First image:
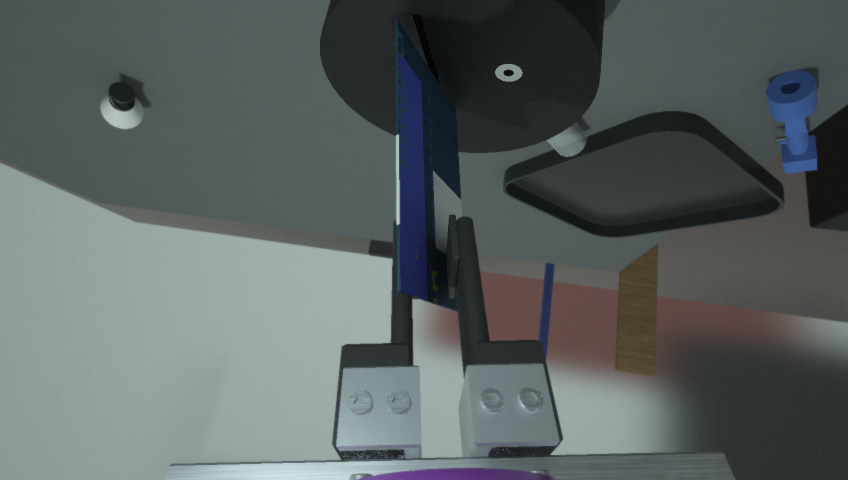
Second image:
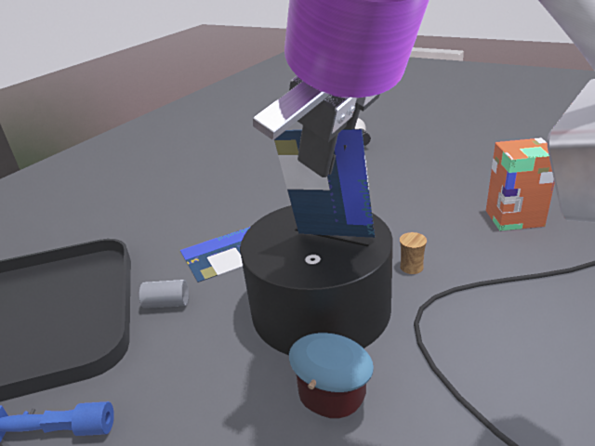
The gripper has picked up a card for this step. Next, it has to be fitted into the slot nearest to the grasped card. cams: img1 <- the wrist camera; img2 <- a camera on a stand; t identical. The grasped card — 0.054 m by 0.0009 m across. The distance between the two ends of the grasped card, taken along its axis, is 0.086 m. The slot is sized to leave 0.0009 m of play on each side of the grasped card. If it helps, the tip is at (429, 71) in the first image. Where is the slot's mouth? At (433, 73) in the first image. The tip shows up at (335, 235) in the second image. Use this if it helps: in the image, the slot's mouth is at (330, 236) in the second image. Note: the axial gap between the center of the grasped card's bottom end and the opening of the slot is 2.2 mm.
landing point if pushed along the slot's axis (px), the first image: (430, 66)
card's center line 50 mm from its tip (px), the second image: (324, 178)
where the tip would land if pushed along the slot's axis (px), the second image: (336, 238)

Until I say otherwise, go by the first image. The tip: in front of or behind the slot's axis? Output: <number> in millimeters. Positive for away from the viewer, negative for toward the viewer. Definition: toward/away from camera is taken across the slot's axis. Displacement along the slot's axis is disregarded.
-4

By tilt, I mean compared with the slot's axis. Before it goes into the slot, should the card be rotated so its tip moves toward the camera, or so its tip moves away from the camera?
It should be rotated so its tip moves toward the camera.

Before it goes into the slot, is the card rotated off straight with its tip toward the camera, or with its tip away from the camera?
It's rotated with its tip away from the camera.
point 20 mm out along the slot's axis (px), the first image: (424, 119)

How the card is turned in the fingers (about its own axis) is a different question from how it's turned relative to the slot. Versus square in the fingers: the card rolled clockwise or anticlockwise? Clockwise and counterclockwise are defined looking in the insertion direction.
anticlockwise

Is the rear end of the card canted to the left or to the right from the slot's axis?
right

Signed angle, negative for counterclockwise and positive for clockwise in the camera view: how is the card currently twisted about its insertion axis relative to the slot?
-11°

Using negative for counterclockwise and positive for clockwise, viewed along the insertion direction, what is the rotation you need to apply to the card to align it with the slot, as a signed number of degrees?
+11°
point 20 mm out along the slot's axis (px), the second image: (329, 212)

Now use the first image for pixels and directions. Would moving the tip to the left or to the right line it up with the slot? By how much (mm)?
right, 1 mm

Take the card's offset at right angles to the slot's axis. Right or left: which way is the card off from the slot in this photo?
It's off to the left.
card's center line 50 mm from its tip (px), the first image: (434, 196)

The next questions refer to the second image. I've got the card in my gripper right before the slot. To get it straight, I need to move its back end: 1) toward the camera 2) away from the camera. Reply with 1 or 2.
2

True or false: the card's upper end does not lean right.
true

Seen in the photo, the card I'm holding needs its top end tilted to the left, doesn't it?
No
